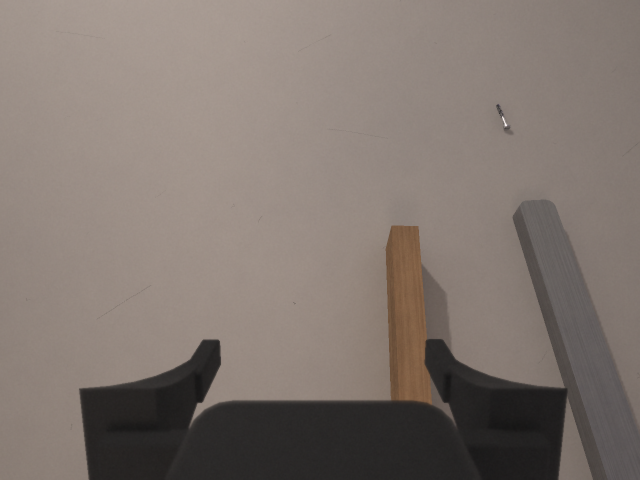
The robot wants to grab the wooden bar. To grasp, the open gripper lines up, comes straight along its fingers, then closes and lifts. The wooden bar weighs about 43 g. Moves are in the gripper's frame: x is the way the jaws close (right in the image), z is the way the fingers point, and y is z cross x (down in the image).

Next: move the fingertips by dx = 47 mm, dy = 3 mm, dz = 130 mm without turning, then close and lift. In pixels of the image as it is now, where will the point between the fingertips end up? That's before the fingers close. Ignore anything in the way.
(400, 266)

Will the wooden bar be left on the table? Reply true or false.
false
